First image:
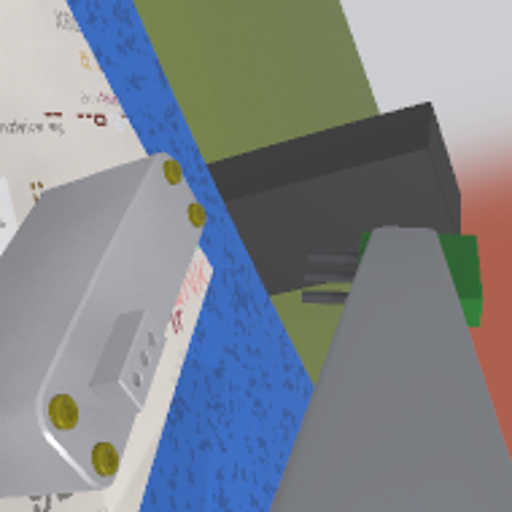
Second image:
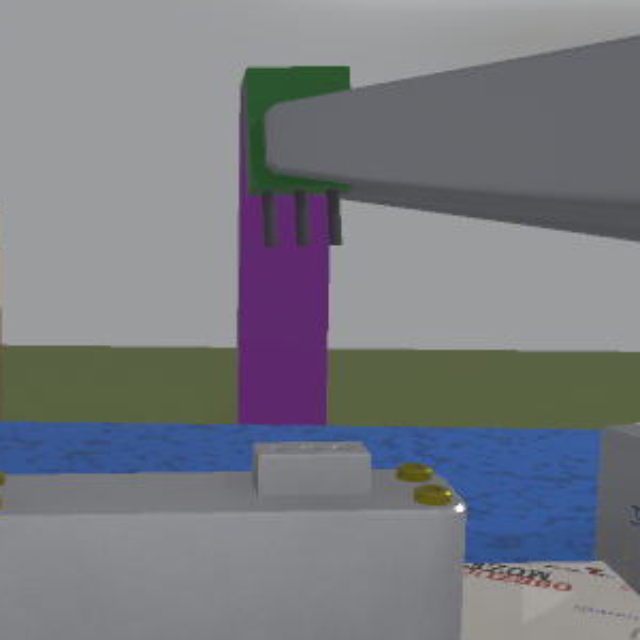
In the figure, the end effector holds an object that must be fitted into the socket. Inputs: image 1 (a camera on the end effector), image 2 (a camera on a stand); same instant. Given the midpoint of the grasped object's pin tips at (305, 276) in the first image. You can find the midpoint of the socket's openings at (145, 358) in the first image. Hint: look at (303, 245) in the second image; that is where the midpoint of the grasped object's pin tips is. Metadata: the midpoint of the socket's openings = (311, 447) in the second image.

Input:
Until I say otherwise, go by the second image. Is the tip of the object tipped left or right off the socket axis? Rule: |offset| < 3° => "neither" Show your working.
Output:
Tip at (303, 245)
20 mm back along its center line: (297, 120)
If it were straight, that would be at (305, 115)
The difference has a component of 8.6 px left
At about 6.47 px/mm, that's 8.6 / 6.47 = 1.3 mm
Its back end leans asin(1.3 / 20) = 4° that way, so its tip points right
Answer: Right
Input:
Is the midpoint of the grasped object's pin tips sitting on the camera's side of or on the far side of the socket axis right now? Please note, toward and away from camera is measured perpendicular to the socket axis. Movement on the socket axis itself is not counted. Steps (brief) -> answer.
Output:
The second image: tip at (303, 245), socket at (311, 447)
The first image: tip at (305, 276), socket at (145, 358)
Let g be the gap along the axis, d the offset away from the second image's camera, and s the offset to the right in the second image
s ≈ -1.9 mm
In the second image it looks 31.4 mm out along the axis: 0.96 g + 0.26 d = 31.4
In the first image it looks -7.9 mm across the axis (down is positive): 0.85 d + 0.52 s = -7.9
Solving: g = 34.9 mm, d = -8.1 mm
Answer: Camera's side
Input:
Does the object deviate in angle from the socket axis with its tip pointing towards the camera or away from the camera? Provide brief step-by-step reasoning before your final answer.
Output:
If it were straight, the object would be seen about 83° from end-on
It's seen about 101° from end-on
Its back end leans 101 - 83 = 18° away from the camera, so its tip points towards the camera
Answer: Towards
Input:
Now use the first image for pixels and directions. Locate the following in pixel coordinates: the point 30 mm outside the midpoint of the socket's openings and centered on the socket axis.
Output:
(294, 328)
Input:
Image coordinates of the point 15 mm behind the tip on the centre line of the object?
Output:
(398, 278)
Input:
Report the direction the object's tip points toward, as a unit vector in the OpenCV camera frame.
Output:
[-1.00, -0.02, 0.00]
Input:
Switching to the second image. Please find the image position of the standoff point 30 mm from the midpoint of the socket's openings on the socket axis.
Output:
(314, 268)
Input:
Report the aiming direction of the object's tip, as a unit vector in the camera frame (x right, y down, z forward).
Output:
[0.03, 0.99, -0.15]
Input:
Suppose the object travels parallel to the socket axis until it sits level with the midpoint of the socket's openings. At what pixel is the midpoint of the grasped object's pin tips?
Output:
(299, 460)
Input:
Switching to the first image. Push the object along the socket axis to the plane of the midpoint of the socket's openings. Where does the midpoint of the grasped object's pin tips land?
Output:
(129, 316)
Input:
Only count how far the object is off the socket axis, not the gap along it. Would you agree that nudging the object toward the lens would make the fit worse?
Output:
Yes
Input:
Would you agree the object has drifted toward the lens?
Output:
Yes
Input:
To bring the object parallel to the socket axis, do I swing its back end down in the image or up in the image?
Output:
Up
